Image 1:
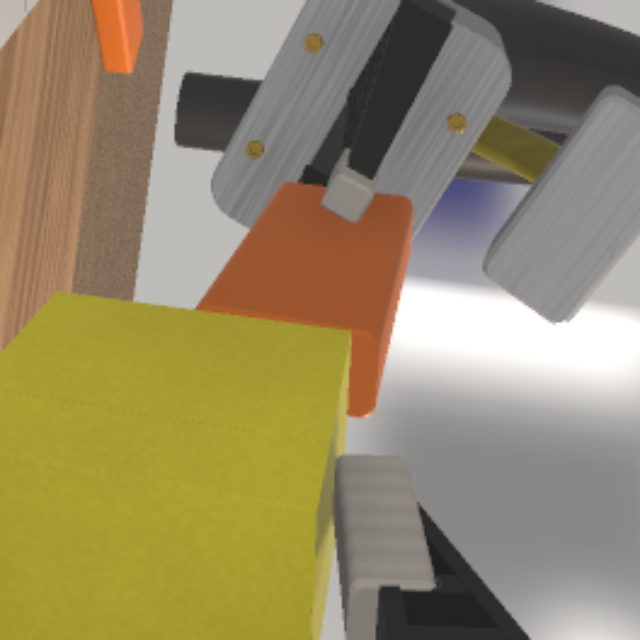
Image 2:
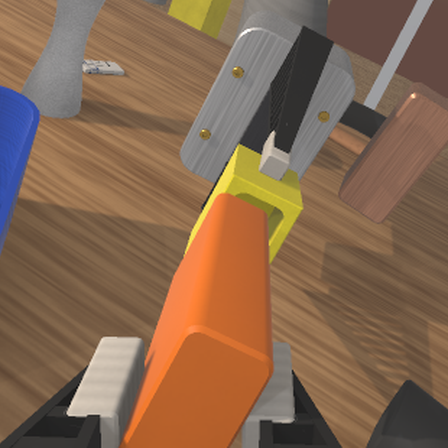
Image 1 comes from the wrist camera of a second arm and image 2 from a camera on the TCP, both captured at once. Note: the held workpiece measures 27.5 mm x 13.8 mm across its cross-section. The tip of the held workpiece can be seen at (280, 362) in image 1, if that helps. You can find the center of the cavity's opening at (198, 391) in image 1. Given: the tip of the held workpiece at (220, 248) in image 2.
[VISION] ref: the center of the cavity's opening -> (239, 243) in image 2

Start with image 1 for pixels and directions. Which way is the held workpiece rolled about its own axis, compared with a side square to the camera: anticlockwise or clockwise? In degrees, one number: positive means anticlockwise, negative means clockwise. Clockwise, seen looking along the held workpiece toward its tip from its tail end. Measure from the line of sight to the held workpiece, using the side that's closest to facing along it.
-19.2
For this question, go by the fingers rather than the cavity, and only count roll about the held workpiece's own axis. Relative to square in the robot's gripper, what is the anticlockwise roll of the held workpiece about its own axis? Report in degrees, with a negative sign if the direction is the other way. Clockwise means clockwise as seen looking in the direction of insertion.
-25.9
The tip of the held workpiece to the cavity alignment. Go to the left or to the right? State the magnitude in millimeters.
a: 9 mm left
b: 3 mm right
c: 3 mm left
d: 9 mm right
a
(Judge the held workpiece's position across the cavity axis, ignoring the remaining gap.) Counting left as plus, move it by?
9 mm
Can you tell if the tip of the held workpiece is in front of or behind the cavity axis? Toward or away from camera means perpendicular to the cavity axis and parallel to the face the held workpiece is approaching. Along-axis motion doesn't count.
Behind
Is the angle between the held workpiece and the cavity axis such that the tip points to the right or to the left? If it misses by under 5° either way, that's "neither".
neither
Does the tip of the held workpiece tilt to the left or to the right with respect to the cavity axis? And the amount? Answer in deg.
3.5° left
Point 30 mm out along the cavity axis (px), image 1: (252, 276)
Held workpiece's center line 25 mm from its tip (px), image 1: (315, 284)
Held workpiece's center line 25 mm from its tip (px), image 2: (210, 306)
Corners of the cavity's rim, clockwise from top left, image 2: (238, 188), (288, 213), (240, 296), (191, 273)
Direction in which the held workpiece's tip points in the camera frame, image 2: [-0.01, -0.16, 0.99]
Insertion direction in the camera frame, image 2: [0.00, -0.22, 0.98]
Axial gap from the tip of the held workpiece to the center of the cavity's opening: 20 mm
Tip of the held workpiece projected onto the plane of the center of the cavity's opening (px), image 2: (226, 213)
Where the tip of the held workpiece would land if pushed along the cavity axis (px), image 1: (251, 454)
